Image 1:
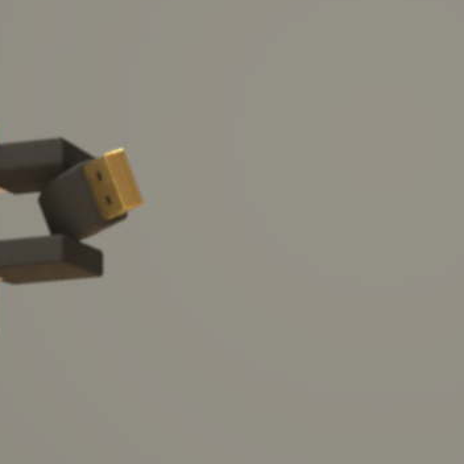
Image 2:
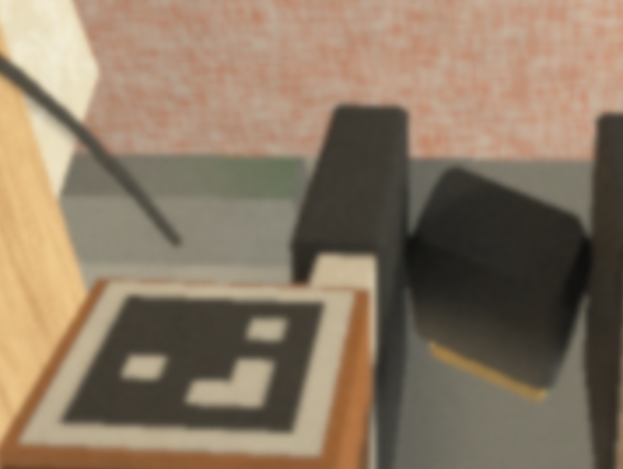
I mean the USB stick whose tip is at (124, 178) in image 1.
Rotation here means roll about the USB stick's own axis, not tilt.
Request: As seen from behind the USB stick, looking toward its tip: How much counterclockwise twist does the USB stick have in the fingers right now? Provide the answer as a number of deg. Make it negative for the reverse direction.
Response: -21

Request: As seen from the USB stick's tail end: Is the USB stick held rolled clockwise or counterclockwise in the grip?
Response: Clockwise

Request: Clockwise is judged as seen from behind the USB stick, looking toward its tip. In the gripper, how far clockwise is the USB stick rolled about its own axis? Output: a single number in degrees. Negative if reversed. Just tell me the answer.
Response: +21

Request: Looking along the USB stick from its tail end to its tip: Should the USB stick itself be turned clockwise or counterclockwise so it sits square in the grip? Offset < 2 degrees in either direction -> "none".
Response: Counterclockwise
